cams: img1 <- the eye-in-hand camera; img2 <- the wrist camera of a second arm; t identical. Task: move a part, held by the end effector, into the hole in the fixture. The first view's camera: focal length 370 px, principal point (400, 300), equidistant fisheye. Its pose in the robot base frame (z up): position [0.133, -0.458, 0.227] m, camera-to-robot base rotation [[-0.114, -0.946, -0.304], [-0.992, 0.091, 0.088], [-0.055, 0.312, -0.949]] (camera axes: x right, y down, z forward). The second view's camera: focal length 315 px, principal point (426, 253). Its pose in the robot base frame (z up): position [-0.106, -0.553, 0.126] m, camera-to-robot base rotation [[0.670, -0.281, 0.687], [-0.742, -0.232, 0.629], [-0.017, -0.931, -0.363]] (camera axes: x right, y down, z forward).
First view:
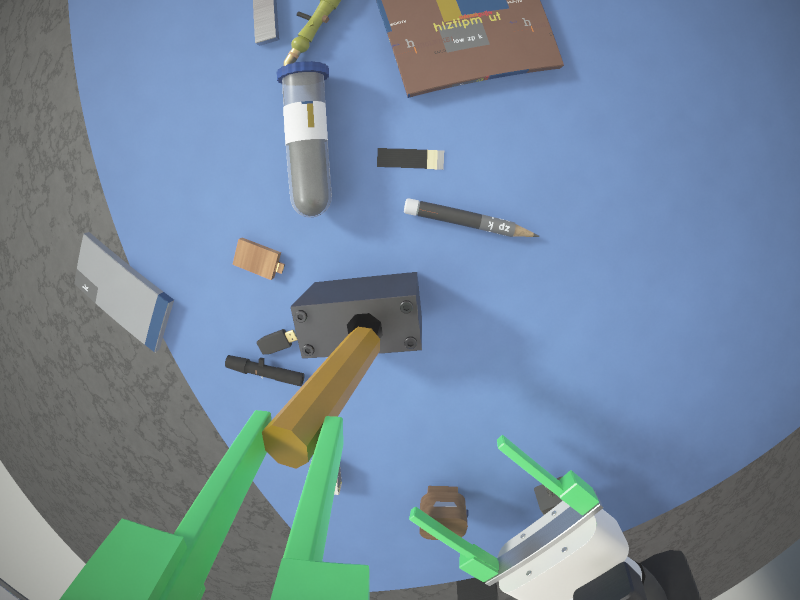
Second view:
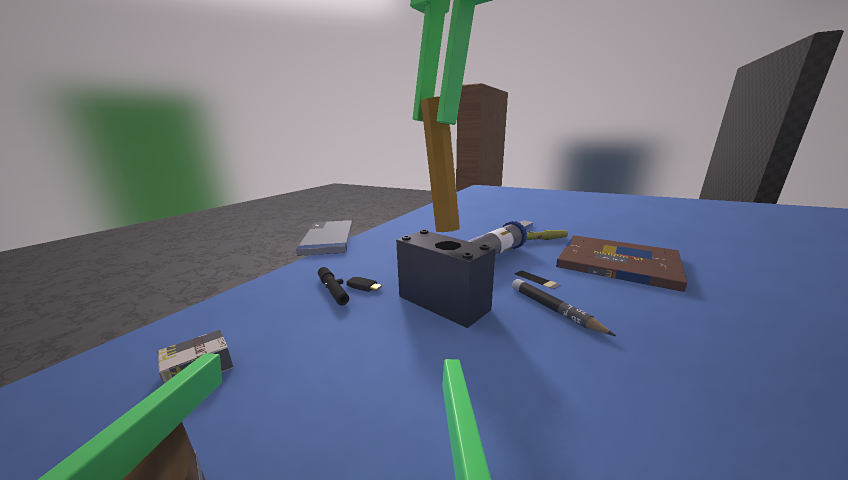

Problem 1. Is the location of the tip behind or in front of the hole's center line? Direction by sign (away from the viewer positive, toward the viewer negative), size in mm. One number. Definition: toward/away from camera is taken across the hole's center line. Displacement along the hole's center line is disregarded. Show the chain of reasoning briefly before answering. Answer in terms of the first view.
The first view: tip at (364, 342), hole at (364, 330)
The second view: tip at (448, 229), hole at (448, 245)
Let g be the gap along the axis, d the offset away from the first view's camera, and s the offset to the right in the first view
s ≈ 1.9 mm
In the first view it looks 6.0 mm out along the axis: 0.41 g + 0.91 d - 0.01 s = 6.0
In the second view it looks 10.9 mm out along the axis: 0.94 g - 0.15 d - 0.31 s = 10.9
Solving: g = 12.4 mm, d = 1.0 mm
Answer: 1.0
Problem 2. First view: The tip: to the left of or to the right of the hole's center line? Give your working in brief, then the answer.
Tip at (364, 342), hole at (364, 330)
Gap along the axis ≈ 12.4 mm
Pushed straight in, it lands at (367, 332)
Its miss has a component of 3.7 px to the right
Scale that way ≈ 1.9 px/mm
Offset = 3.7 / 1.9 = 1.9 mm
Answer: Right
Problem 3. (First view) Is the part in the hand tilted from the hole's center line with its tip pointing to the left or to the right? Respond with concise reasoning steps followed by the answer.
Tip at (364, 342)
50 mm back along its center line: (324, 394)
If it were straight, that would be at (345, 397)
The difference has a component of 20.9 px to the left
At about 2.64 px/mm, that's 20.9 / 2.64 = 7.9 mm
Its rear end leans asin(7.9 / 50) = 9° that way, so its tip points to the right
Answer: Right
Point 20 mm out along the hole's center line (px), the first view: (358, 346)
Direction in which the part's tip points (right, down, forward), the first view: [0.22, -0.30, 0.93]
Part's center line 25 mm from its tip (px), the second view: (444, 193)
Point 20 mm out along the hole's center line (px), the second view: (448, 218)
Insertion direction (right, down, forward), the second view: [0.02, 0.93, 0.36]
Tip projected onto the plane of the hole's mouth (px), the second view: (447, 246)
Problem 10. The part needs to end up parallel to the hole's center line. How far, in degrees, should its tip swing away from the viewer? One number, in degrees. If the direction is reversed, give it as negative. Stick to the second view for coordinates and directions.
7
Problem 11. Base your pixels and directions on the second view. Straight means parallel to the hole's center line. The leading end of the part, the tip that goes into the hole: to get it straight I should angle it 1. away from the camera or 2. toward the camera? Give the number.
1
